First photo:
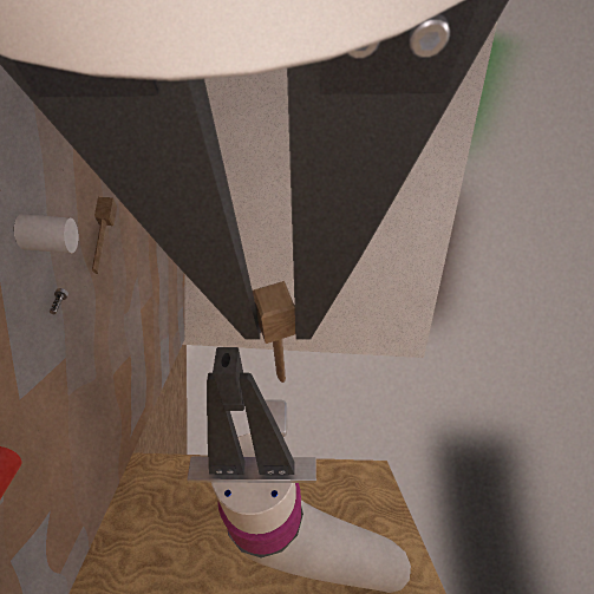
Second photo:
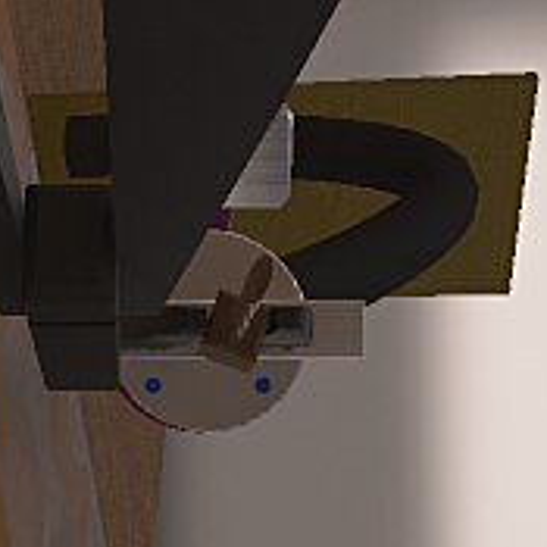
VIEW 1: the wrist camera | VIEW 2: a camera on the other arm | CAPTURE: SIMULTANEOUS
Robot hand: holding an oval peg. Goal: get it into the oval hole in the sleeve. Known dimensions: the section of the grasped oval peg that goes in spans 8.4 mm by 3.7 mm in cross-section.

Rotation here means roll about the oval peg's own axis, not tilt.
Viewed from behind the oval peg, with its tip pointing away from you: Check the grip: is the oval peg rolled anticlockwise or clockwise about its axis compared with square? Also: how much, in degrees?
anticlockwise, 20°
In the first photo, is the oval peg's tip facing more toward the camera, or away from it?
away
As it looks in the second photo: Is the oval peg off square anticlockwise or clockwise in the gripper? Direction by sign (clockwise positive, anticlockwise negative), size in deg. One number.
20
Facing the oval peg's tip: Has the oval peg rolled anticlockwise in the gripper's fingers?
no
